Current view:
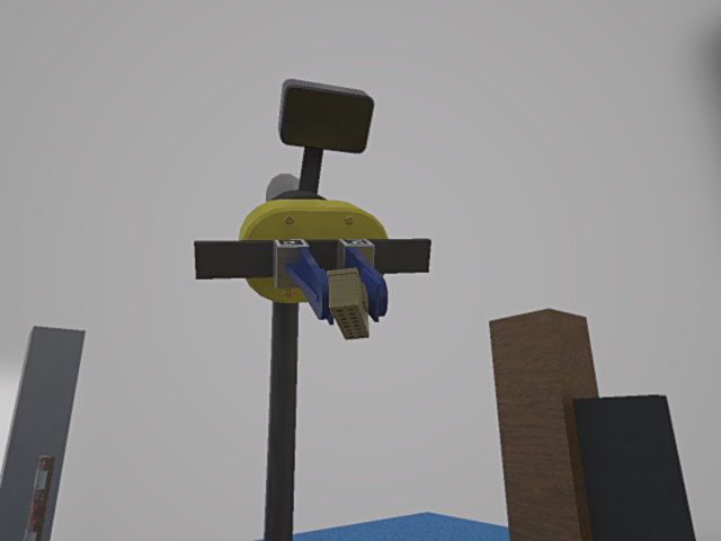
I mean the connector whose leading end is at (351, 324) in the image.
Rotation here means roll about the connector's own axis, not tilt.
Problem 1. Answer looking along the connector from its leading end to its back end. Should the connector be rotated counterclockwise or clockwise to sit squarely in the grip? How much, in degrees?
20.6 deg clockwise

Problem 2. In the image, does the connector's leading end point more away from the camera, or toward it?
Toward

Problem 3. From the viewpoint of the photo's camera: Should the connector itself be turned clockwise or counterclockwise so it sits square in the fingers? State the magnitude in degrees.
20.6 deg clockwise

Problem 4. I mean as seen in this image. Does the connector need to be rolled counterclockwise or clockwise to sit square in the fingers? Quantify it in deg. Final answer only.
20.6 deg clockwise

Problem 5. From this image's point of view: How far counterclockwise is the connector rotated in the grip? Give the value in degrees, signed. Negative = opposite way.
20.6
